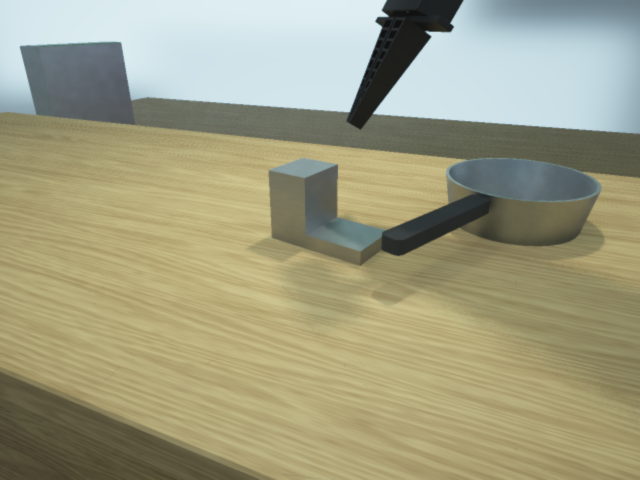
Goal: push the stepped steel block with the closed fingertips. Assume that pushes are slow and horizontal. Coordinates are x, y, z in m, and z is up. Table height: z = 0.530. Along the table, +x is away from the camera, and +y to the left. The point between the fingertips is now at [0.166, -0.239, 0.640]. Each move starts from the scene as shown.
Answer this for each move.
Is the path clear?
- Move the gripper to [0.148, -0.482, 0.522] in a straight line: No
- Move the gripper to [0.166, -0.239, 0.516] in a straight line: No
